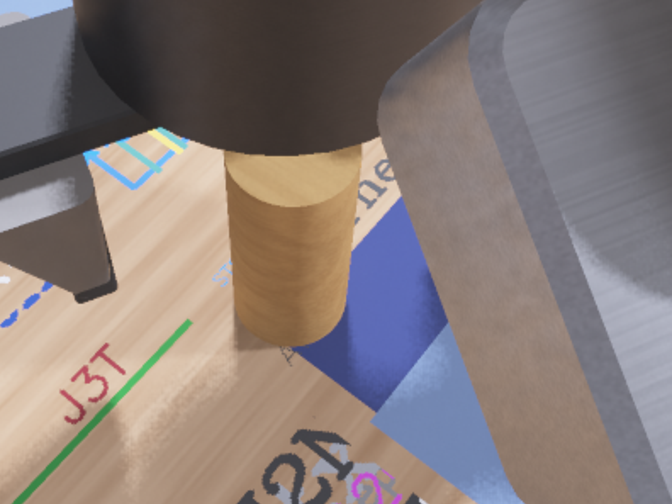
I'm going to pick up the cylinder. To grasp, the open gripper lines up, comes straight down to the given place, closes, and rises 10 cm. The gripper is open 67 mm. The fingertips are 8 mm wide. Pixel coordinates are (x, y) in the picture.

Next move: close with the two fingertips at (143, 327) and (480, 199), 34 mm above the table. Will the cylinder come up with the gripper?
Yes.
